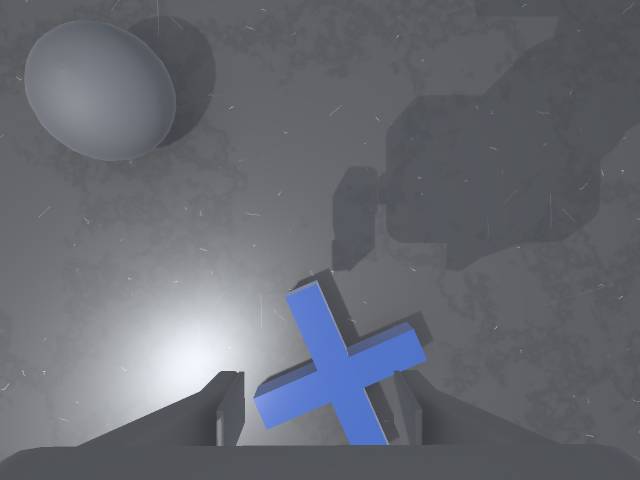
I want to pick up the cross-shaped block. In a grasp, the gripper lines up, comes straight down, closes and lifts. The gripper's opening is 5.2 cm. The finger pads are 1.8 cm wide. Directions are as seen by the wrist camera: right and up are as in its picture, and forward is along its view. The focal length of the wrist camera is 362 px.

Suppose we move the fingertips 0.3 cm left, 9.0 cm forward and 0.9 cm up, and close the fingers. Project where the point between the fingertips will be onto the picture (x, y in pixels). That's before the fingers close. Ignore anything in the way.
(314, 317)

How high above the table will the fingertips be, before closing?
0.9 cm

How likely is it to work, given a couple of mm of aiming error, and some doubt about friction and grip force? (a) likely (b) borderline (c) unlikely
a
